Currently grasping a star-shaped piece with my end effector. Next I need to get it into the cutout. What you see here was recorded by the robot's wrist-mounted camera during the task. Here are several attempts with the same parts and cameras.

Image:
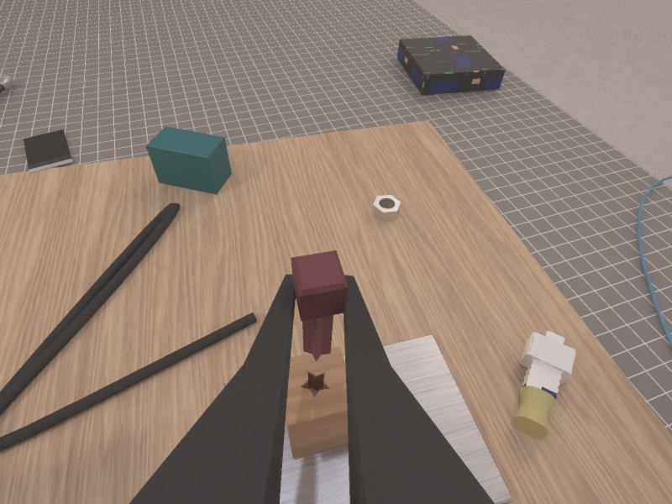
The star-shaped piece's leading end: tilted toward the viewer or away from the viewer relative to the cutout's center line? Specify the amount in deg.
Away, 4°

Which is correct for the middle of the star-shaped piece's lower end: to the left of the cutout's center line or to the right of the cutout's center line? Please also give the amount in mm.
Right, 0.8 mm

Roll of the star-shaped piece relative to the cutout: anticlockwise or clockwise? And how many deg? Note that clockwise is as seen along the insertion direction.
Clockwise, 2°

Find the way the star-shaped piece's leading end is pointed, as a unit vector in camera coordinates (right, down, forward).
[-0.04, 0.61, 0.79]

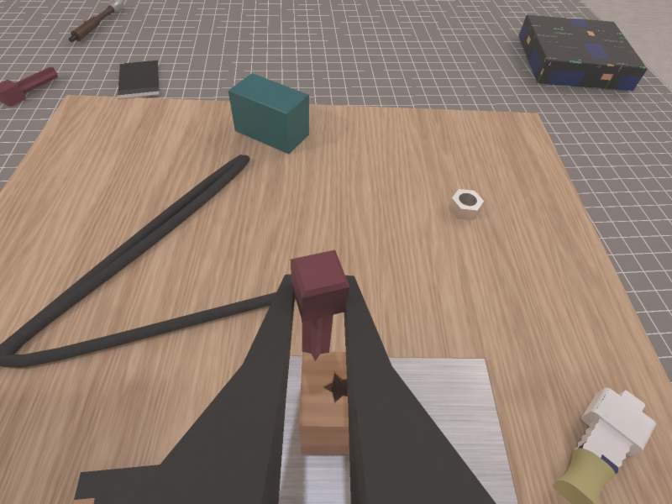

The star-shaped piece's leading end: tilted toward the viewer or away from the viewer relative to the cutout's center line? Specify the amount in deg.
0°

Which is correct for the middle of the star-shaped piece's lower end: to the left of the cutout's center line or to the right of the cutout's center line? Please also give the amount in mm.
Left, 8.6 mm

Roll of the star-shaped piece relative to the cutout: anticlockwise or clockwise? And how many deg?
Anticlockwise, 17°

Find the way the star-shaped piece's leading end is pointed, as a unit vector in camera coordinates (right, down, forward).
[-0.06, 0.61, 0.79]

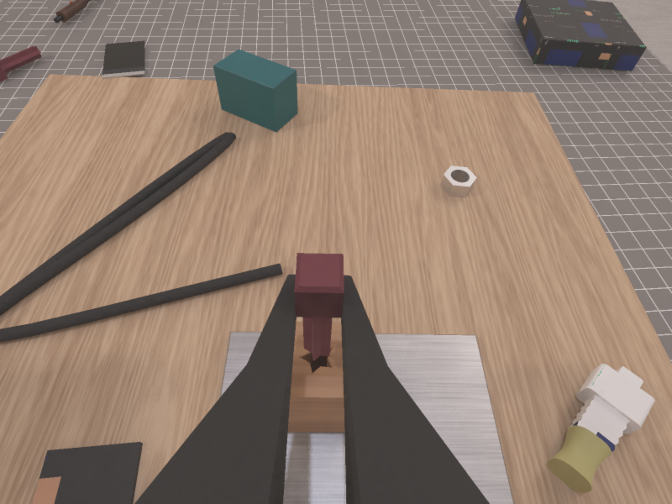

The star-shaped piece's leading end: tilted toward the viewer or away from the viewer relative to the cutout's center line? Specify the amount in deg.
0°

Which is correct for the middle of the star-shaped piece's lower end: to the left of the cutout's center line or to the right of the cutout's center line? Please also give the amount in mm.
0.0 mm

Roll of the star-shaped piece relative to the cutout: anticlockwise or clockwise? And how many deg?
0°

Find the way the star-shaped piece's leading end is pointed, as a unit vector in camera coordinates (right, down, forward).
[-0.04, 0.61, 0.79]

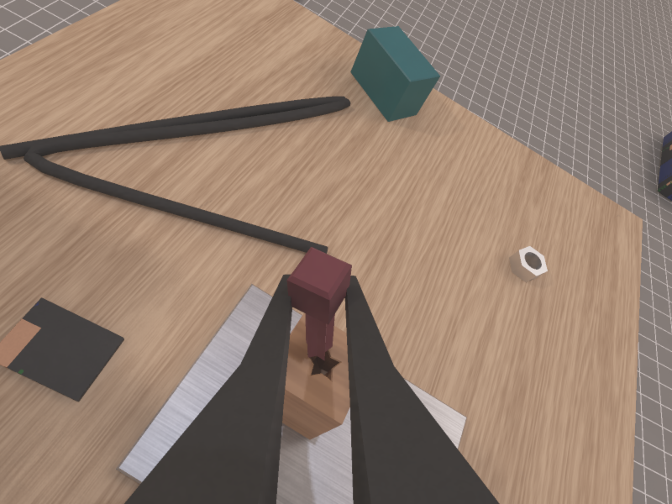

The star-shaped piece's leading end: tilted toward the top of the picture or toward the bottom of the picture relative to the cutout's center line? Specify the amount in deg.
Down, 7°

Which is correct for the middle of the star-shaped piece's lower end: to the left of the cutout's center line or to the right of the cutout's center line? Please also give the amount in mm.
Left, 2.2 mm

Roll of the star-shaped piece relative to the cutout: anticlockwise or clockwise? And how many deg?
Clockwise, 2°

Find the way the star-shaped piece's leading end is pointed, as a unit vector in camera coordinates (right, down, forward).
[-0.04, 0.61, 0.79]

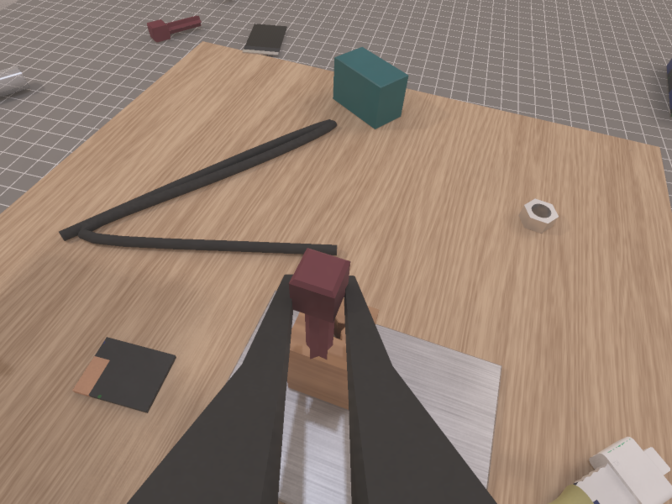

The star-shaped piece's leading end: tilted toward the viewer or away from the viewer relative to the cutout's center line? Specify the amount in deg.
0°

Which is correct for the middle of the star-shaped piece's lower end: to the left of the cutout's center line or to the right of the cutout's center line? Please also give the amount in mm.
Left, 4.0 mm

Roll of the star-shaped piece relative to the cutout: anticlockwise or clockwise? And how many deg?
0°

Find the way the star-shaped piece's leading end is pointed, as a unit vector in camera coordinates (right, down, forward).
[-0.04, 0.61, 0.79]

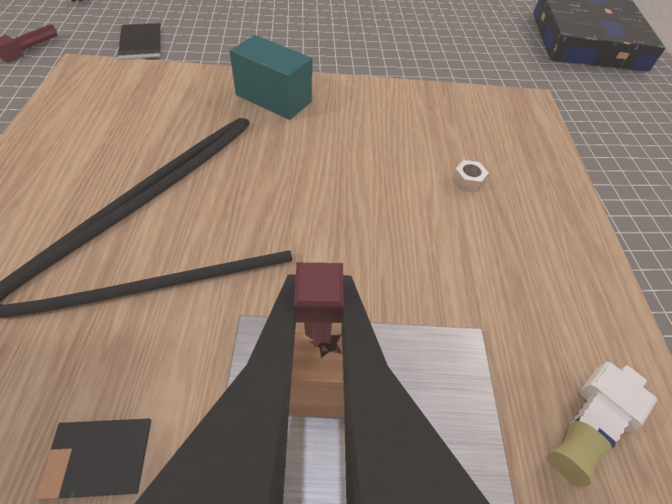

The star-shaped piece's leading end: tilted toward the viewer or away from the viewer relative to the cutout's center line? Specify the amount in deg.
Away, 9°

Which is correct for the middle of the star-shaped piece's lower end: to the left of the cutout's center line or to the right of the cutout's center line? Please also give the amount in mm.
Left, 2.8 mm

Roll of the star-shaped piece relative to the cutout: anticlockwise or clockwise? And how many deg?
Anticlockwise, 2°

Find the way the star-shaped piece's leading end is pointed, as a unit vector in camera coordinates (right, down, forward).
[-0.04, 0.46, 0.89]

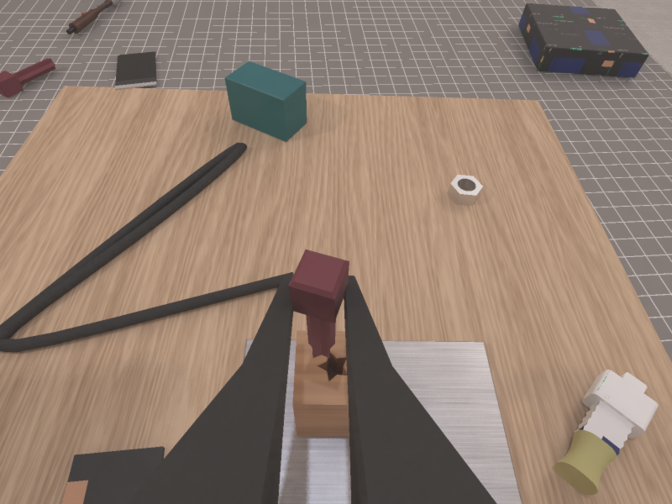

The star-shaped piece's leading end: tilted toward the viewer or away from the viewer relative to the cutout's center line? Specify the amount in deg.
Away, 1°

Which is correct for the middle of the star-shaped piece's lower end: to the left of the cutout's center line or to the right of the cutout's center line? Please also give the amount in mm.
Left, 4.3 mm

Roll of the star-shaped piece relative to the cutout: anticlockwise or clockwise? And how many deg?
Clockwise, 18°

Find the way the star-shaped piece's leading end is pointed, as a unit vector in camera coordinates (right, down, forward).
[-0.02, 0.60, 0.80]
